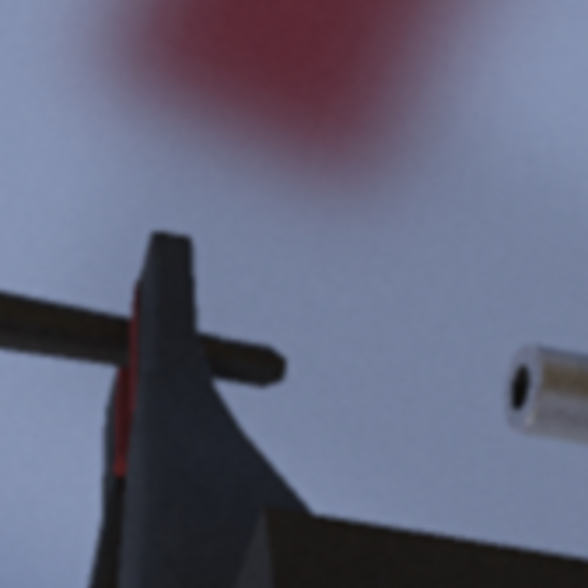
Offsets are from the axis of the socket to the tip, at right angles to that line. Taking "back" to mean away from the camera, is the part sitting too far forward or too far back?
too far forward

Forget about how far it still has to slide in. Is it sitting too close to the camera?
Yes

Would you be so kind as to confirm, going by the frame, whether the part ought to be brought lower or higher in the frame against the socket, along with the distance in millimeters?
Higher, 2.3 mm

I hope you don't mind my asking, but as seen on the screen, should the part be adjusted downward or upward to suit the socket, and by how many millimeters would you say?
Upward, 2.3 mm

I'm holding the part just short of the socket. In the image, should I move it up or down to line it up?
up
